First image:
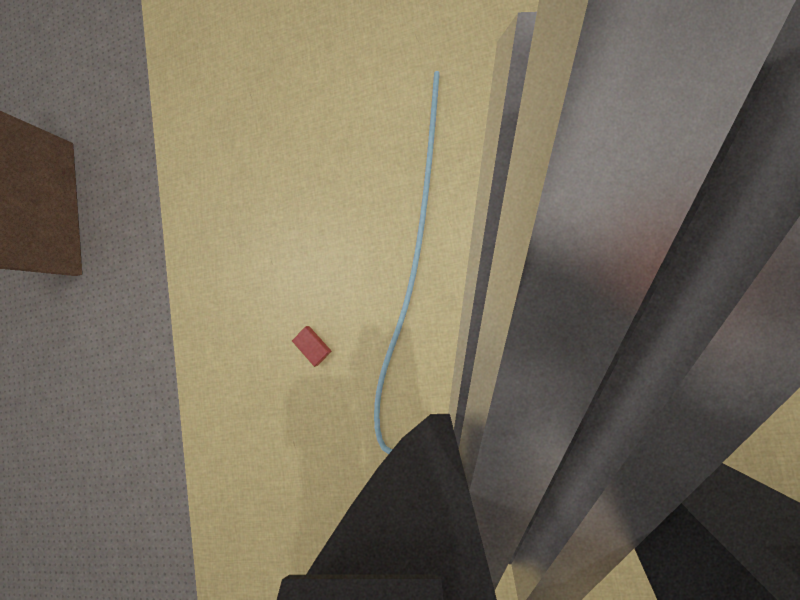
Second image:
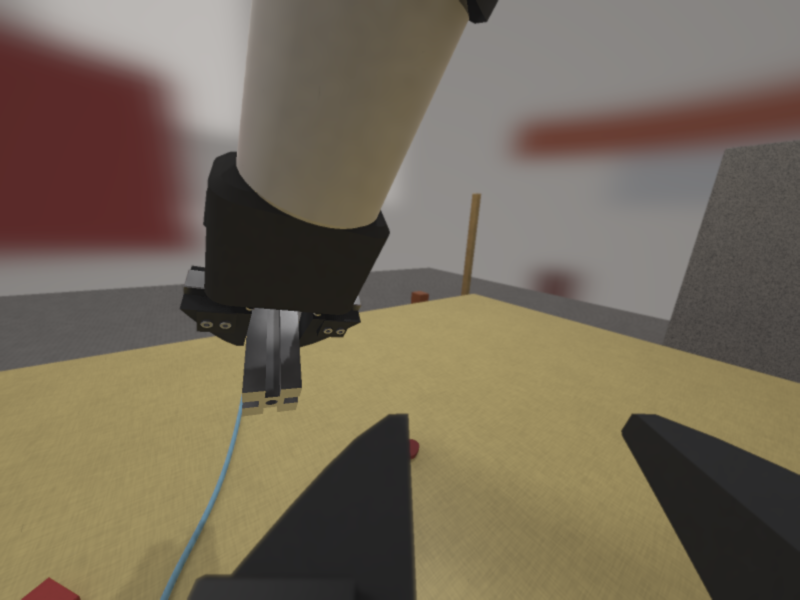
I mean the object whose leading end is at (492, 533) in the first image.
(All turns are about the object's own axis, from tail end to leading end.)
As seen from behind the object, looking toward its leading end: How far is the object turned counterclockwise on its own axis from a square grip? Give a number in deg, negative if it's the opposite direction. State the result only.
-5
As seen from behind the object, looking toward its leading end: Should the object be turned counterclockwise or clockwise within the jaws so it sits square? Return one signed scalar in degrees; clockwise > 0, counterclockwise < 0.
-5
